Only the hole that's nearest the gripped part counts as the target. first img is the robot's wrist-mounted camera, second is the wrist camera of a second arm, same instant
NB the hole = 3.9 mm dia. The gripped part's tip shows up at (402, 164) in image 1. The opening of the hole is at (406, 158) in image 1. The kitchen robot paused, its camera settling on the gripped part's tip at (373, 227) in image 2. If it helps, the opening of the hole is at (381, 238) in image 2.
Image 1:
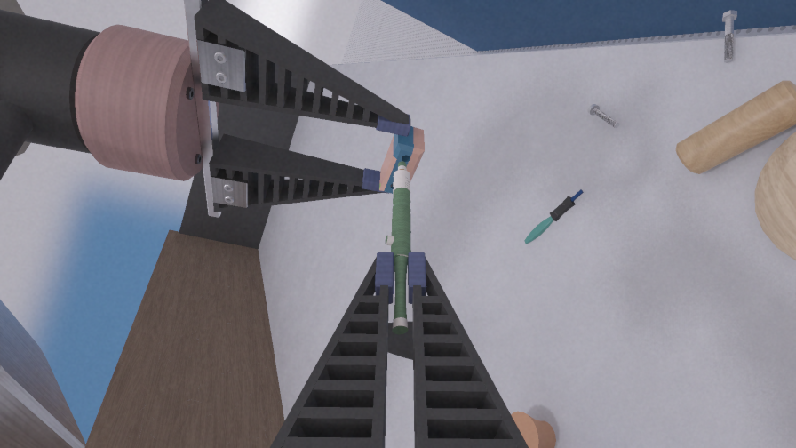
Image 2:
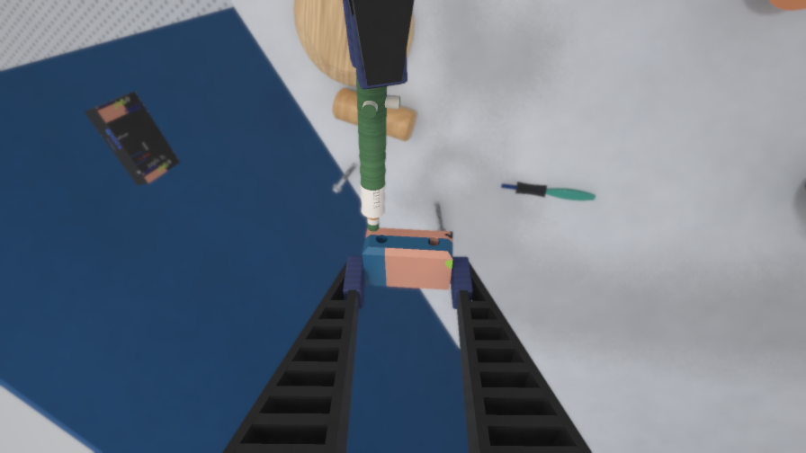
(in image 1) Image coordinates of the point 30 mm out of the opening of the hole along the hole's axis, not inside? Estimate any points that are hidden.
(406, 204)
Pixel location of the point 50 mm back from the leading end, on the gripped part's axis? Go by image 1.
(400, 256)
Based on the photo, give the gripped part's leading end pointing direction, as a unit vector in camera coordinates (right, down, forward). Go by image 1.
[0.01, -0.75, 0.66]
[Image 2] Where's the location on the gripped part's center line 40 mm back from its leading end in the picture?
(372, 113)
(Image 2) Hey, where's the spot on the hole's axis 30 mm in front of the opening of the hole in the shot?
(377, 165)
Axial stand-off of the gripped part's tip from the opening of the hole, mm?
7.5 mm
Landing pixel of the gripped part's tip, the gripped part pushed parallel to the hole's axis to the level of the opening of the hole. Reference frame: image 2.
(374, 243)
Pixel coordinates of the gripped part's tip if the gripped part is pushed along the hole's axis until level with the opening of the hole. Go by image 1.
(402, 153)
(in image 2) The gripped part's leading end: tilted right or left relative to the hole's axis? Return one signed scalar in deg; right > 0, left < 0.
-2.8
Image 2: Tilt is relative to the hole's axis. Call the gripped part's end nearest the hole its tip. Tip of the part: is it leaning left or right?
Left.
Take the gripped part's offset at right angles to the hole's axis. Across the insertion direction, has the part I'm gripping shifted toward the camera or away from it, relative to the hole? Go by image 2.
It has shifted toward the camera.
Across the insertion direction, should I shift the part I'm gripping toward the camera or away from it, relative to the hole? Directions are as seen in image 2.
I should shift it away from the camera.
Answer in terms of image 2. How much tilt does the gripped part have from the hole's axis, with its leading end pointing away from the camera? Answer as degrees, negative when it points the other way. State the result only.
-0.2
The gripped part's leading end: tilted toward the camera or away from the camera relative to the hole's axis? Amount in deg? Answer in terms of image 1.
Toward, 2.8 degrees
